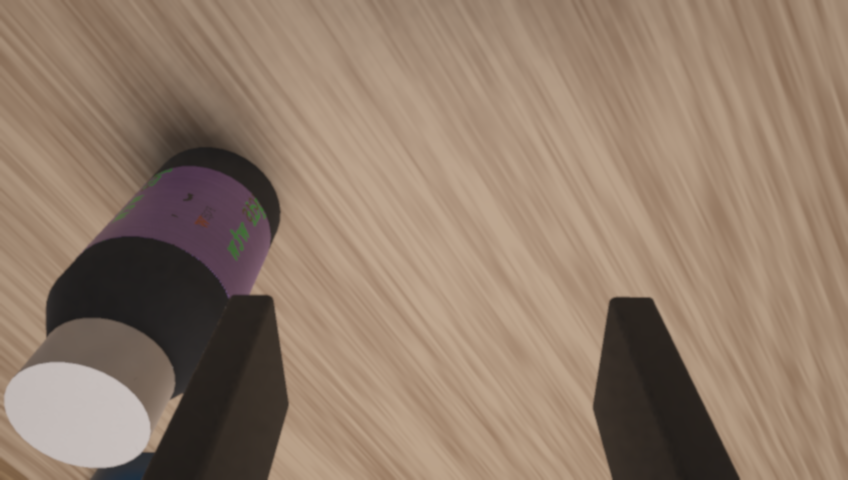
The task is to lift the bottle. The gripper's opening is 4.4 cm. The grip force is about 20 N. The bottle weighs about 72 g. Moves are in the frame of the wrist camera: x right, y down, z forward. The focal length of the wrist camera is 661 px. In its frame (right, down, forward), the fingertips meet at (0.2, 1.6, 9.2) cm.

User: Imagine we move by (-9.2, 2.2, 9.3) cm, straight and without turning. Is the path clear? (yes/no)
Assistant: no

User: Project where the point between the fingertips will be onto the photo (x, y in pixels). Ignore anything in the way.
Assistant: (102, 373)

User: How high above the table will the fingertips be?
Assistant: 4.5 cm
